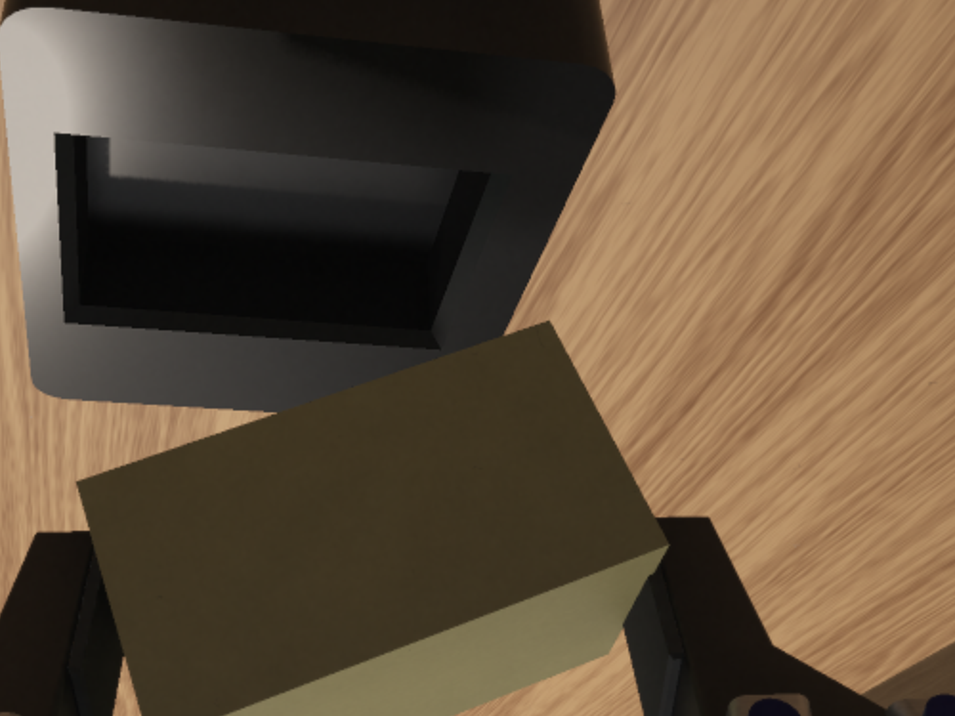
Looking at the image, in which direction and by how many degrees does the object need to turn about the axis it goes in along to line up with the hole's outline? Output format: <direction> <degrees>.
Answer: clockwise 10.3

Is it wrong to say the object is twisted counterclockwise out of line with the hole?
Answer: No

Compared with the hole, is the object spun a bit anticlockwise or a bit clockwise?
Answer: anticlockwise

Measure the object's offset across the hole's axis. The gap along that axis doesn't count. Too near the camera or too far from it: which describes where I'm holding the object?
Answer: Too near the camera.

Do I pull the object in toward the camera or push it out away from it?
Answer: Push it out away from the camera, 8.0 mm.

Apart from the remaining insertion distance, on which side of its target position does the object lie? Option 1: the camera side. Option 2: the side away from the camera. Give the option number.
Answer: 1

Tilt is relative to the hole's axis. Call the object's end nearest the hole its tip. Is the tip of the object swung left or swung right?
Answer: It's swung left.

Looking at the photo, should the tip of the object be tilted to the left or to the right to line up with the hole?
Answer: To the right.

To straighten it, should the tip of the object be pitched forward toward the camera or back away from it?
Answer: The tip should be pitched back away from the camera.

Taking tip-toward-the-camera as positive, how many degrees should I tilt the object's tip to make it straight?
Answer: -1.5 degrees

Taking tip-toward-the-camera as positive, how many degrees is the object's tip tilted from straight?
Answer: 1.5 degrees

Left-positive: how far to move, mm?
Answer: 7.1 mm

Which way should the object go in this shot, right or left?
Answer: It should go left.
